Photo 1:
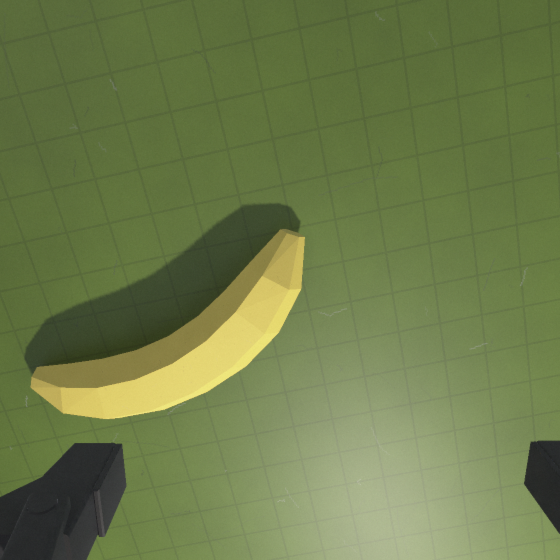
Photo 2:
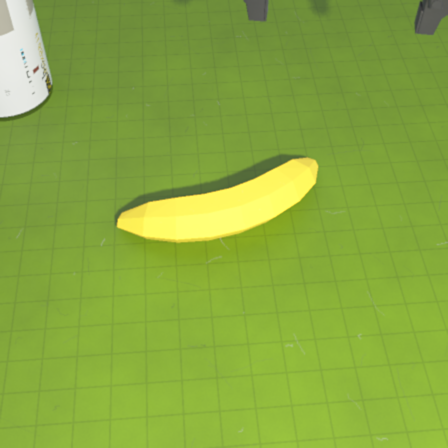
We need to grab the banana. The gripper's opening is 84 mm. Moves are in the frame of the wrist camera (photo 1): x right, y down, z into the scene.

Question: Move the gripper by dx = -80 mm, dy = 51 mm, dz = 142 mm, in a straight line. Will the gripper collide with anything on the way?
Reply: No.

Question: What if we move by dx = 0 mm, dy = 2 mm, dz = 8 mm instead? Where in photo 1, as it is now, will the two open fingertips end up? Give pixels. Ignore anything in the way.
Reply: (135, 460) and (509, 458)

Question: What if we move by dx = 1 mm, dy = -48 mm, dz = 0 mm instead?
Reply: (127, 233) and (529, 231)

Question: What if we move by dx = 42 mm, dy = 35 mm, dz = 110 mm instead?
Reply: (301, 450) and (496, 449)
